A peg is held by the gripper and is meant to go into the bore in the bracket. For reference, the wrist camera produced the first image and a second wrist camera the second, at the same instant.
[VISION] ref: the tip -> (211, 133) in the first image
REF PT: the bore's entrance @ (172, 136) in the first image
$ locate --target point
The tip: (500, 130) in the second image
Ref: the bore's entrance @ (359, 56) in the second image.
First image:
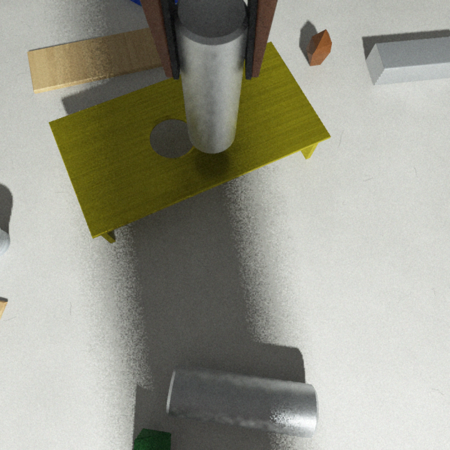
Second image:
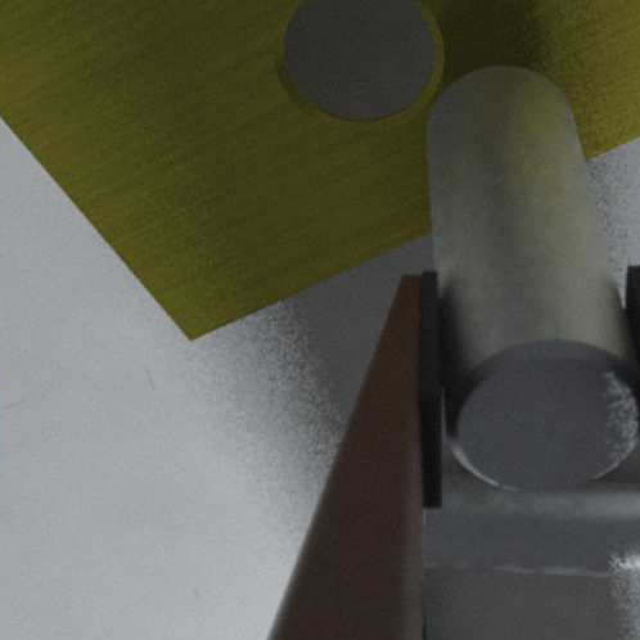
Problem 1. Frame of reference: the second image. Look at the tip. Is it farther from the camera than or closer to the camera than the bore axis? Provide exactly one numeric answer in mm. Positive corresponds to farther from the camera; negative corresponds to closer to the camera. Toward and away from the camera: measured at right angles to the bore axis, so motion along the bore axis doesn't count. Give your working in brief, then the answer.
The second image: tip at (500, 130), bore at (359, 56)
The first image: tip at (211, 133), bore at (172, 136)
Let g be the gap along the axis, d the offset away from the second image's camera, and s the offset to the right in the second image
s ≈ 20.7 mm
In the second image it looks 9.5 mm out along the axis: 0.42 g + 0.9 d - 0.11 s = 9.5
In the first image it looks -2.0 mm out along the axis: 0.53 g - 0.83 d - 0.18 s = -2.0
Solving: g = 13.7 mm, d = 6.7 mm
Final answer: 6.7

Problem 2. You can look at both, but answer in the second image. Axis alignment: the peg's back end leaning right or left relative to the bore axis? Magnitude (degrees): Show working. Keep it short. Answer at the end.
Tip at (500, 130)
50 mm back along its center line: (533, 335)
If it were straight, that would be at (531, 333)
The difference has a component of 1.5 px right
At about 8.42 px/mm, that's 1.5 / 8.42 = 0.2 mm
Its back end leans asin(0.2 / 50) = 0° that way
Final answer: 0°

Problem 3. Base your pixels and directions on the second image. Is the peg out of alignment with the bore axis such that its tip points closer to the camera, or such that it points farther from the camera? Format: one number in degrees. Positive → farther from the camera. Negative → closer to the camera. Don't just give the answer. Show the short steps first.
If it were straight, the peg would be seen about 29° from end-on
It's seen about 29° from end-on
Its back end leans 29 - 29 = 0°
Final answer: 0
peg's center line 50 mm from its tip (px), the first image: (211, 53)
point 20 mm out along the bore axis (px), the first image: (167, 113)
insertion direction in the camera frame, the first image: [-0.03, 0.29, 0.96]
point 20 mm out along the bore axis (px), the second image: (357, 117)
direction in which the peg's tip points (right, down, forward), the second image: [-0.07, -0.64, 0.76]
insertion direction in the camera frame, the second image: [-0.07, -0.64, 0.77]
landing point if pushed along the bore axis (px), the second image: (493, 89)
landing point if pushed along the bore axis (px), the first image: (211, 148)

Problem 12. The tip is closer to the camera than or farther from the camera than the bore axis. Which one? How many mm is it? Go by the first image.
closer, 9.0 mm

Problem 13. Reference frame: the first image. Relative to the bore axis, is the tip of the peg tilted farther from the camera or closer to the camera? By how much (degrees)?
0°

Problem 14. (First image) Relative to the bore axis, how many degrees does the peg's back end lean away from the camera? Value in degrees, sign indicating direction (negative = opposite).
0
